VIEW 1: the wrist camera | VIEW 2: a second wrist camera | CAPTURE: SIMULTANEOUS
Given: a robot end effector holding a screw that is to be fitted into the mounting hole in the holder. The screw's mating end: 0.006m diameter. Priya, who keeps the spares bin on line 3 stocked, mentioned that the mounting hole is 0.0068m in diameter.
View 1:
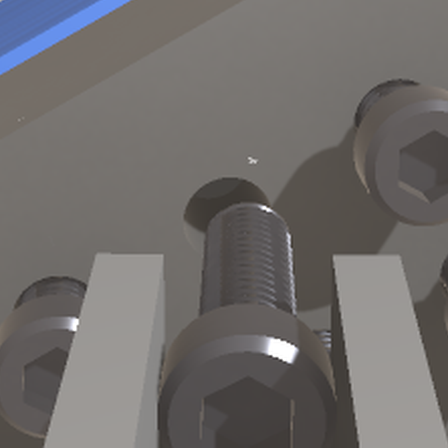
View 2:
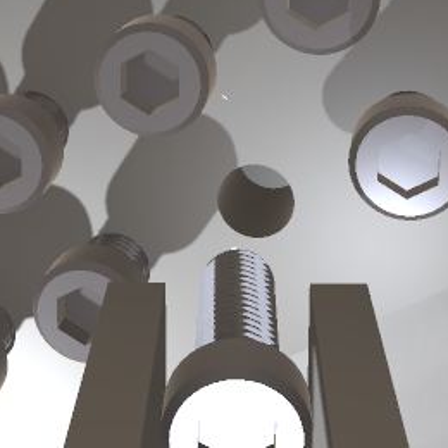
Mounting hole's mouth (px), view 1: [228, 219]
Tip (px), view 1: [248, 241]
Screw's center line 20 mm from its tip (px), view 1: [247, 401]
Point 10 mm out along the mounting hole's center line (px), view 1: [246, 277]
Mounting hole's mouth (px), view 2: [255, 201]
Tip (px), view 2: [237, 282]
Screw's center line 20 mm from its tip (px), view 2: [236, 421]
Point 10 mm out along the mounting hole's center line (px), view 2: [239, 246]
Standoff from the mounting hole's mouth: 10 mm
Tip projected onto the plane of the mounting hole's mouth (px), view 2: [254, 231]
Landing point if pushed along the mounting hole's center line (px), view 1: [229, 184]

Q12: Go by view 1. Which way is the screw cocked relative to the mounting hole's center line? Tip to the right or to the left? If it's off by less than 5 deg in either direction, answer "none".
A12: Right

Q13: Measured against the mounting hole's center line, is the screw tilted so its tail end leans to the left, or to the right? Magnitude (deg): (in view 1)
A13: Left, 8 deg

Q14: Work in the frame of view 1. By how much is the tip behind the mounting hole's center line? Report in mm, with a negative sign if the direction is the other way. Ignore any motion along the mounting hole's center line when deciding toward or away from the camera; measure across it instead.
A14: -3

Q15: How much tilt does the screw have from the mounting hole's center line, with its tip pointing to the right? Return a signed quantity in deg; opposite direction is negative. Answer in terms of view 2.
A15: -8

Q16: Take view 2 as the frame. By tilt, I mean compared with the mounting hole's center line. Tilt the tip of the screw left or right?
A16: Right
